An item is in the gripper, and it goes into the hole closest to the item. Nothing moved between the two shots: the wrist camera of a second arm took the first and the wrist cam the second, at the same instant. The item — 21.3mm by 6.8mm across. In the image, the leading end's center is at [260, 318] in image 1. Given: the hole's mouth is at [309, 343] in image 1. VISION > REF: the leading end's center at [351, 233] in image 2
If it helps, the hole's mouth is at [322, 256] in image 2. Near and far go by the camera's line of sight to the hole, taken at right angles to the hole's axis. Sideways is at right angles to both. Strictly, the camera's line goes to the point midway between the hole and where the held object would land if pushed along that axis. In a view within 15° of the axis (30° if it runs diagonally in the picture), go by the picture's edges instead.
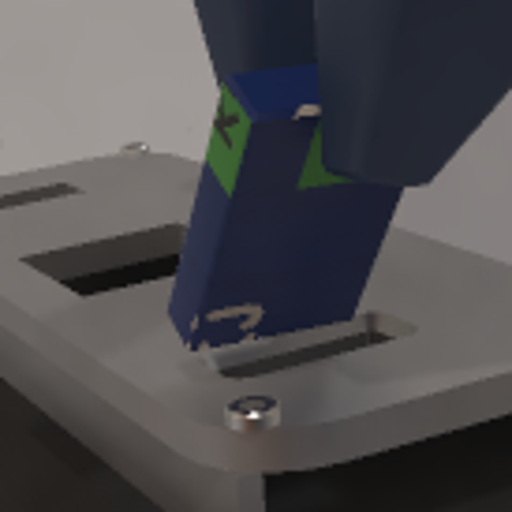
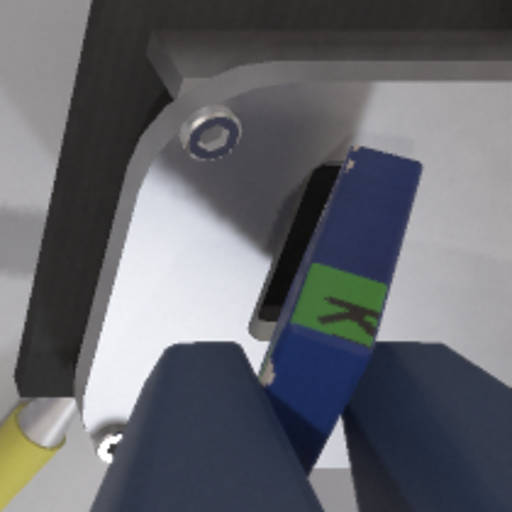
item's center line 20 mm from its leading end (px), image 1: [305, 176]
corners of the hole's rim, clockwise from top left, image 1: [211, 357], [373, 315], [407, 330], [240, 374]
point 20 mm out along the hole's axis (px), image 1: [298, 169]
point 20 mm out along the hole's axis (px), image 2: [404, 376]
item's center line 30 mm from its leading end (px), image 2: [291, 415]
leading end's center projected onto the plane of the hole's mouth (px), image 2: [332, 207]
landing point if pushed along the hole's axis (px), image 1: [263, 359]
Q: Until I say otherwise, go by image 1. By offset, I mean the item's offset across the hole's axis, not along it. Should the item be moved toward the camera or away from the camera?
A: away from the camera
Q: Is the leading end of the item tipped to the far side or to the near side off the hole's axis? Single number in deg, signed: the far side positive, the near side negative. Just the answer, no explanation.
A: 27
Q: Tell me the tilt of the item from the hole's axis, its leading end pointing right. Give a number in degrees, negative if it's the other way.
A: -17
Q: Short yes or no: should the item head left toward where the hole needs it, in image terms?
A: No
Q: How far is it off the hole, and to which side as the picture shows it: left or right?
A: 5.4 mm to the left
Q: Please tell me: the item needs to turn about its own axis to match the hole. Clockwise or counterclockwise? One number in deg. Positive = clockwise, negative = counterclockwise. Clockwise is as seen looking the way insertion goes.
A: 0
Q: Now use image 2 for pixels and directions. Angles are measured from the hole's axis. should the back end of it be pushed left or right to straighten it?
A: right
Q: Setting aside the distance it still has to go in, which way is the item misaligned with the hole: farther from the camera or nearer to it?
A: Nearer
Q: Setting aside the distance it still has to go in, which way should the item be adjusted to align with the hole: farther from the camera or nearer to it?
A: Farther
